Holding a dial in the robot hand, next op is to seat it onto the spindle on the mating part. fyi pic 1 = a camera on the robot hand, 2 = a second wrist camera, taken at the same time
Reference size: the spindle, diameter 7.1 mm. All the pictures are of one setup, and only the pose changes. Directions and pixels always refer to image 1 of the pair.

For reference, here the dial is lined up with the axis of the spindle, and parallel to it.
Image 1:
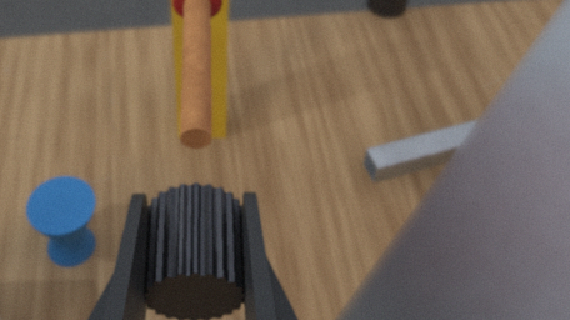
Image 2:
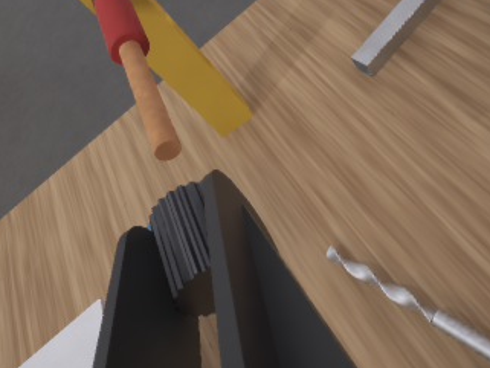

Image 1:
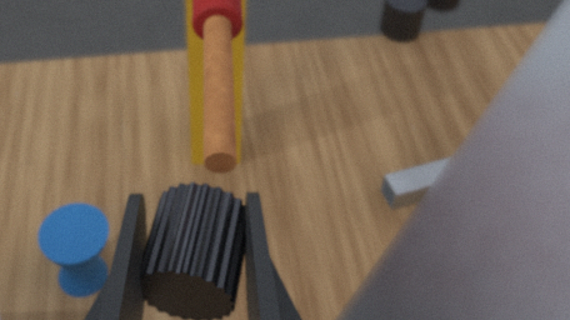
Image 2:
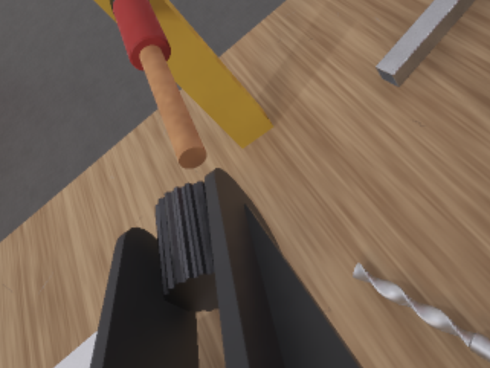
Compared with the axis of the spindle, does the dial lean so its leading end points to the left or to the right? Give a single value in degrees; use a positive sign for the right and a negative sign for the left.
12

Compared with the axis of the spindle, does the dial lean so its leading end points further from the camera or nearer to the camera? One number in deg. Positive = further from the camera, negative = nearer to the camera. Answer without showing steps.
-2

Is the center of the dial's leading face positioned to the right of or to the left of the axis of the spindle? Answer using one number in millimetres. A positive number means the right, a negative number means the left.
-3.3

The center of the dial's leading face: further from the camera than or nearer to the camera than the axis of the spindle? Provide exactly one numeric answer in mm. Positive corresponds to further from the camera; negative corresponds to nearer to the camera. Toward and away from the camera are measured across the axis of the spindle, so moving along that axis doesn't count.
0.7

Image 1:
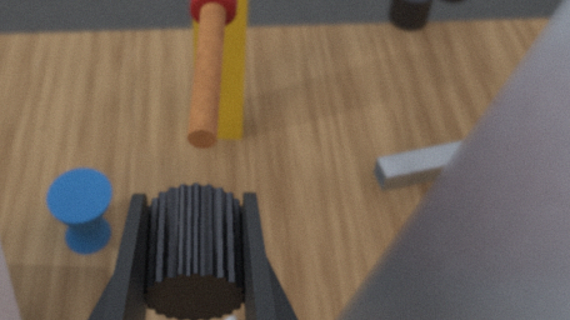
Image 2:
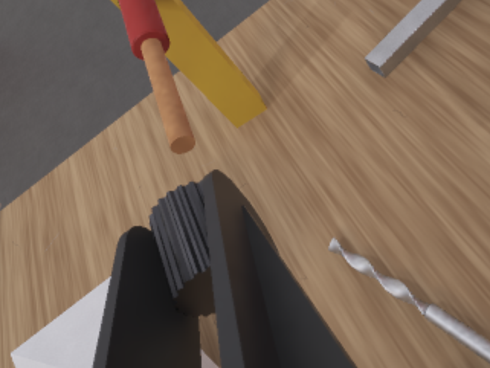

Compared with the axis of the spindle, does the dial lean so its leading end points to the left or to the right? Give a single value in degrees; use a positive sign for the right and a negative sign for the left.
-4

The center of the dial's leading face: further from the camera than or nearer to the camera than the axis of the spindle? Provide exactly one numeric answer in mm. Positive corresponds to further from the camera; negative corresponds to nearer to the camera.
-8.9

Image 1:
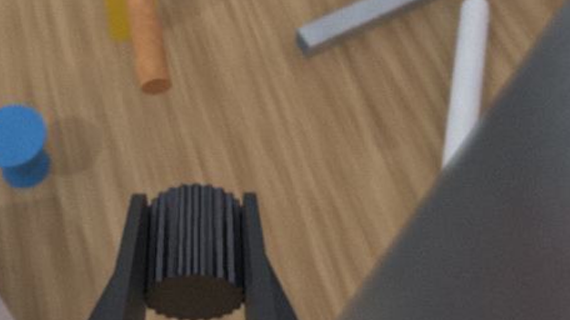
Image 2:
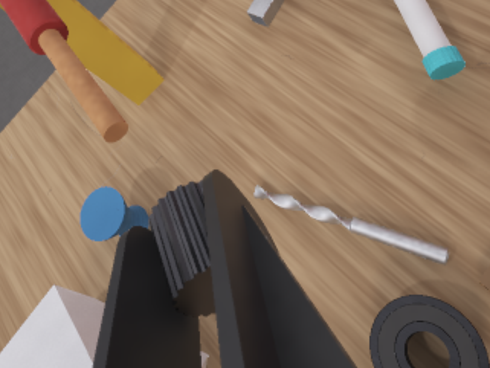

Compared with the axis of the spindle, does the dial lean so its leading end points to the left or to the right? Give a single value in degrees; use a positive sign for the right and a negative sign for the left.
10

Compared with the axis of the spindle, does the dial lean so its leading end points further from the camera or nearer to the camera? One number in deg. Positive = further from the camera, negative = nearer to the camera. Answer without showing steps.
14

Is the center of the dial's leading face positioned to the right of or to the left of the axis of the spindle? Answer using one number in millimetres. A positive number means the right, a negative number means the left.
3.2

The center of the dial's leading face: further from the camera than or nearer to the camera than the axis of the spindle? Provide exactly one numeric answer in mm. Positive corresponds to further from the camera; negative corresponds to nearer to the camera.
0.9

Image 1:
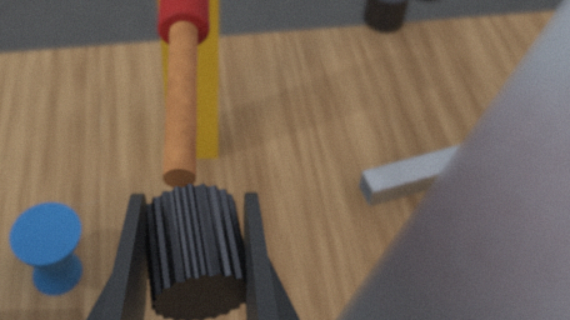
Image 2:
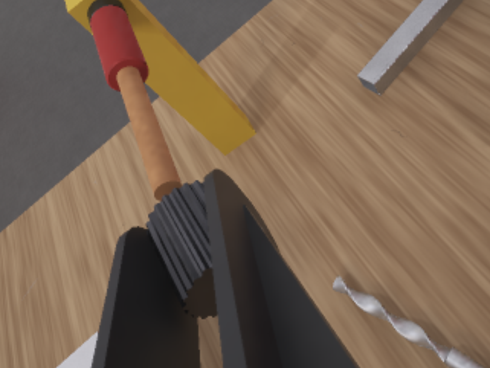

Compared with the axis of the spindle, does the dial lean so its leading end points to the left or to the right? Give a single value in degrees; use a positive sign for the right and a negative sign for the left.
-8

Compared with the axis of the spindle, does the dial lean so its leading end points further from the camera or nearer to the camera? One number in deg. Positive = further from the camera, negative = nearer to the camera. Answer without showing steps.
-1

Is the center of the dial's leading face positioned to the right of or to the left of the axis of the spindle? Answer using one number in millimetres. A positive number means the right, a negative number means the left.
2.2

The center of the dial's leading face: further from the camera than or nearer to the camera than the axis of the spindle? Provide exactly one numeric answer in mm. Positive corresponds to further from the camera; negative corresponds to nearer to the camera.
0.0
